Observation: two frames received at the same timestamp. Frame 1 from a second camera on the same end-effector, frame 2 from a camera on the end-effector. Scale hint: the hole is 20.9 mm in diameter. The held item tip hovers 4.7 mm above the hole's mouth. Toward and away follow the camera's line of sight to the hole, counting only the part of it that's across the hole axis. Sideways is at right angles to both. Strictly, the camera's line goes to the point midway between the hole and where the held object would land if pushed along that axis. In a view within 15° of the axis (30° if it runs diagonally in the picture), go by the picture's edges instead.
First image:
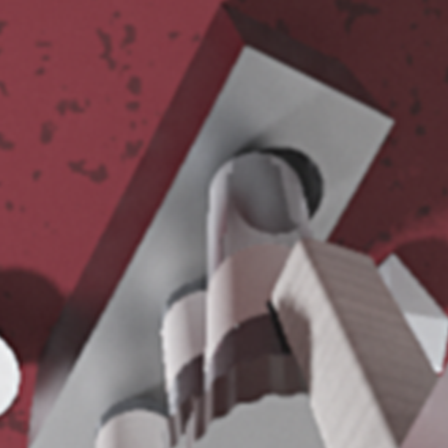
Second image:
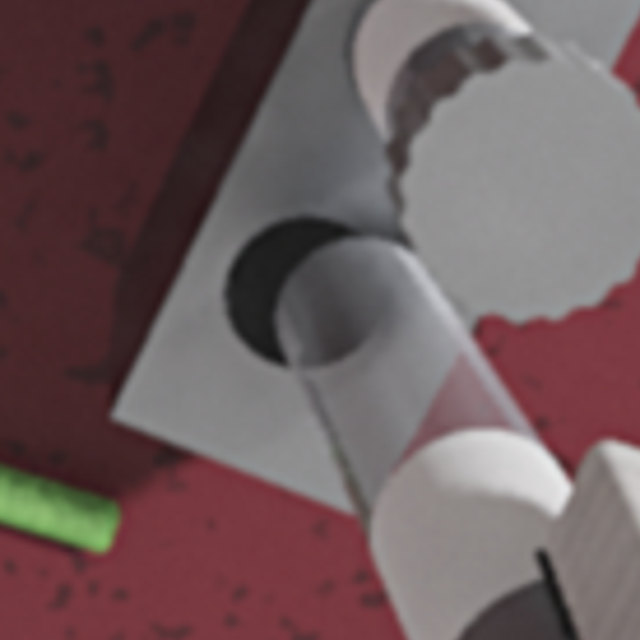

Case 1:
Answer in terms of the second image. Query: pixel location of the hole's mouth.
(305, 294)

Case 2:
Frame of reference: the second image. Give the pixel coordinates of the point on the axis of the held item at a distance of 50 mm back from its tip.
(459, 503)

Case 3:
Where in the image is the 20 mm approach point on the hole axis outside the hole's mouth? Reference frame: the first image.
(293, 226)

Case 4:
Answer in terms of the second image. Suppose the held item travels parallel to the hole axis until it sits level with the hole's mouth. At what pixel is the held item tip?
(349, 297)

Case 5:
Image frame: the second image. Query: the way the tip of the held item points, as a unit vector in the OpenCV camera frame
[-0.13, -0.42, 0.90]

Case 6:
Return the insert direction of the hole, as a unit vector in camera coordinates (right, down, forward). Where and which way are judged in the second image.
[-0.03, -0.39, 0.92]

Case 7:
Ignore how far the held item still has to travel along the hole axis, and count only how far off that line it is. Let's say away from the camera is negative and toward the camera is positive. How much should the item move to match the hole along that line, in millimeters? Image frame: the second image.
+2 mm

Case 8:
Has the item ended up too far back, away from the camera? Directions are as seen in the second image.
Yes

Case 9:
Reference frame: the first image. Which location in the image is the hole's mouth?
(278, 191)

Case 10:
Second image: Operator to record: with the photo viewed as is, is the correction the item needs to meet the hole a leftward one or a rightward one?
Leftward

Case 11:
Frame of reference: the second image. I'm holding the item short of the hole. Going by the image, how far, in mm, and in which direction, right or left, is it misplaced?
5 mm, right

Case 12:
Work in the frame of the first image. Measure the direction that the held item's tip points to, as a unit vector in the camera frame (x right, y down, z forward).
[0.14, -0.32, 0.94]

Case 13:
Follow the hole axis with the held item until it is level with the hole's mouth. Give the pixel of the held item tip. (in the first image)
(253, 188)

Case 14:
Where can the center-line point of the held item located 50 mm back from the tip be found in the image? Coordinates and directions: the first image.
(266, 290)

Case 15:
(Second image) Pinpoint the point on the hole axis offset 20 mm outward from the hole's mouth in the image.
(321, 353)

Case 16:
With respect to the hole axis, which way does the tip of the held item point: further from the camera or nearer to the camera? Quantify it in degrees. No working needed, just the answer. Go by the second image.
Nearer, 4°

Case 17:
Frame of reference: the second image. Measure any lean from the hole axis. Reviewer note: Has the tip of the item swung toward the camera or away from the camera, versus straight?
The tip has swung 4° toward the camera.

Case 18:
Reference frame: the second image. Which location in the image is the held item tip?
(354, 310)

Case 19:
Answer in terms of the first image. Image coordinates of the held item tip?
(256, 196)

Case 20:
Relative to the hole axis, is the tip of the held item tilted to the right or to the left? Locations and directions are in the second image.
Left

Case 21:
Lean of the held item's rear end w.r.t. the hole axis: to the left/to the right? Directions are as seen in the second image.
Right
